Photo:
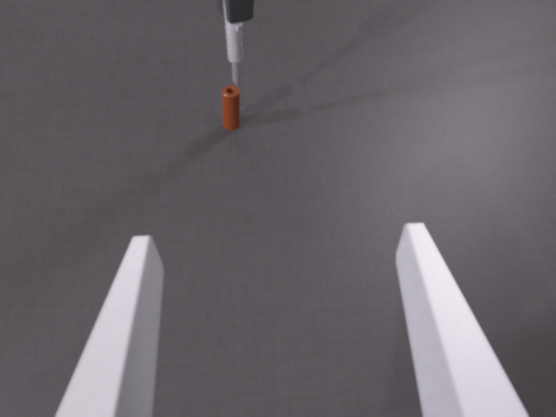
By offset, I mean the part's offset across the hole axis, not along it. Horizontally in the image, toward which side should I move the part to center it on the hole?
The left.

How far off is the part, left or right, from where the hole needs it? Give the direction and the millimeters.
3.6 mm right

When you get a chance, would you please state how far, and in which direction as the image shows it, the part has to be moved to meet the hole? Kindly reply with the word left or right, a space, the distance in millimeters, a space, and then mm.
left 3.6 mm

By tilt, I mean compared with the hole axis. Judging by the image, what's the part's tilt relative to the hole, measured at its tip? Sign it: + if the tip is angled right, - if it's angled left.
3°

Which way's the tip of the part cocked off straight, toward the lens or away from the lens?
Toward

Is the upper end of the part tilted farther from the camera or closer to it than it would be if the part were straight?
farther

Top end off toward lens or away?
away
